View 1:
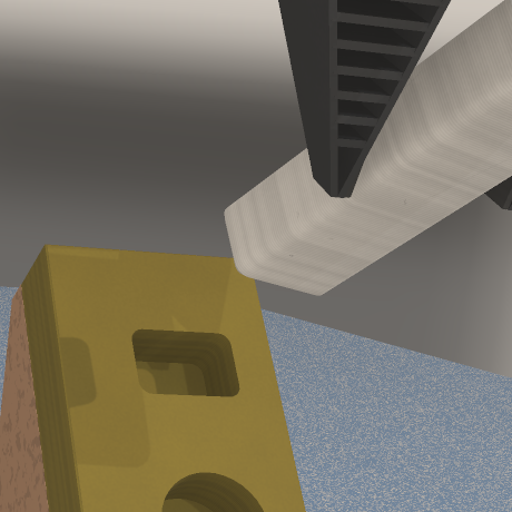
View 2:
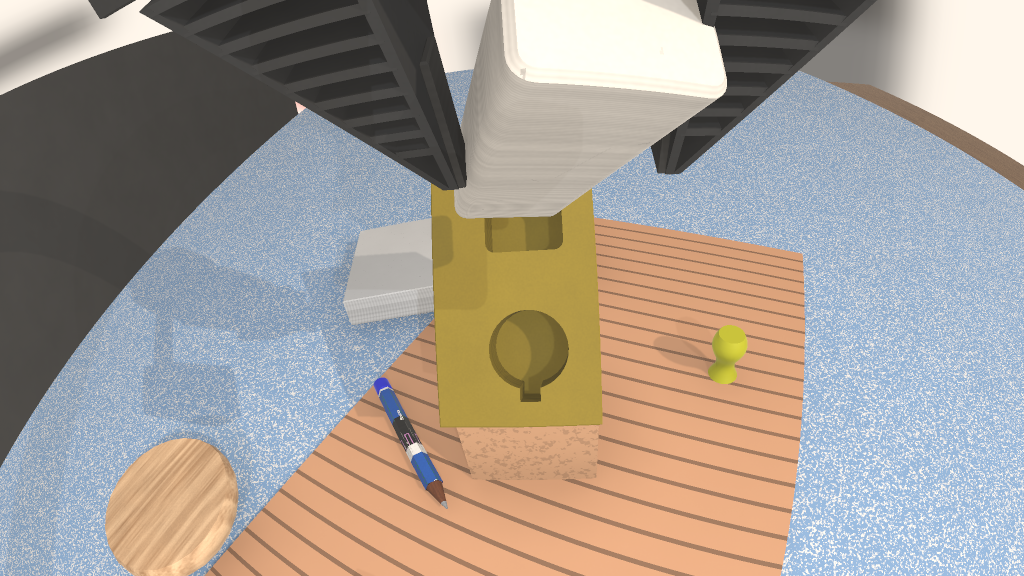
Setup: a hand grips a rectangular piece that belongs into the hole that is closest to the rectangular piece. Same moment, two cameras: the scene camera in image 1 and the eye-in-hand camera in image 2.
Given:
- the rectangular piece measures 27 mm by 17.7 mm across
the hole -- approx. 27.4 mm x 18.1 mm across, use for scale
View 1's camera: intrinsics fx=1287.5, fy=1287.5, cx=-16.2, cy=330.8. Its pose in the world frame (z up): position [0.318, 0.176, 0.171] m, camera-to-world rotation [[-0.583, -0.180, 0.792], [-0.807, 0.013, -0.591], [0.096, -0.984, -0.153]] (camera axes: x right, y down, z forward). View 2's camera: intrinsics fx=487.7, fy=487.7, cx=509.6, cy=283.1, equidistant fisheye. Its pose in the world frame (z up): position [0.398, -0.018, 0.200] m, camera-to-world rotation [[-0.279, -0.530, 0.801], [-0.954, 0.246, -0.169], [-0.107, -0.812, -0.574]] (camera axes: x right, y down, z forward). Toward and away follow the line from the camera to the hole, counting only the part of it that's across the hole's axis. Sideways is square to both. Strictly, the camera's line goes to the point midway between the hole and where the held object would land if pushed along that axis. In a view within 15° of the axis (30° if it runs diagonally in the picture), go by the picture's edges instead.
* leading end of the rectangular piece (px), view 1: x=271, y=254
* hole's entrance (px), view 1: x=185, y=362
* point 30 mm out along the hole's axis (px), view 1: x=238, y=303
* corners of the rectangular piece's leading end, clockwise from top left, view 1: x=223, y=212, x=302, y=236, x=317, y=295, x=236, y=273
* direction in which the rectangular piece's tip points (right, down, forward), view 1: [-0.54, 0.44, 0.72]
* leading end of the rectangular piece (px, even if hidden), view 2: x=506, y=184
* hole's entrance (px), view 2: x=523, y=225
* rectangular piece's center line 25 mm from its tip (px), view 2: x=526, y=154
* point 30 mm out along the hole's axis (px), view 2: x=513, y=208
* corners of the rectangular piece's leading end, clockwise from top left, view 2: x=457, y=156, x=550, y=156, x=554, y=212, x=459, y=215
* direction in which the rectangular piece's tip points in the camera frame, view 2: [-0.18, 0.06, 0.98]
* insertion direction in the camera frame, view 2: [0.12, 0.05, 0.99]
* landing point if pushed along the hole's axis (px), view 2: x=523, y=217
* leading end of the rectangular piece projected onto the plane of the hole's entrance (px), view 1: x=184, y=353

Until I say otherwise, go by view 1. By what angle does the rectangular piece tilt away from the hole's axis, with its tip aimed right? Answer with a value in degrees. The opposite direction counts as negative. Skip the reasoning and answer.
-12

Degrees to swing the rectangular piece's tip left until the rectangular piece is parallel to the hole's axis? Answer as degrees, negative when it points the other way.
-12

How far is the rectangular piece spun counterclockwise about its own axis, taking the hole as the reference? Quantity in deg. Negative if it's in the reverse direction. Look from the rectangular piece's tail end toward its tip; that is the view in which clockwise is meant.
1

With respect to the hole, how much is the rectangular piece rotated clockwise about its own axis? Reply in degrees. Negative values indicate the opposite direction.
-1

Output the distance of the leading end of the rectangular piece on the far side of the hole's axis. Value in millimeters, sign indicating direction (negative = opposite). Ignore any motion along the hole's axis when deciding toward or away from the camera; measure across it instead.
2.0

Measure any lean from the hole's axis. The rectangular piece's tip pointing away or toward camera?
toward

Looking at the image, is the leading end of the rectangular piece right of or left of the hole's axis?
left

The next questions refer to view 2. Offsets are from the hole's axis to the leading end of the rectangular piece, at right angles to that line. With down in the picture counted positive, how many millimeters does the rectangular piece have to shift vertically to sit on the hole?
2.7 mm

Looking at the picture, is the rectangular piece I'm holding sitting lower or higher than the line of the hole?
higher
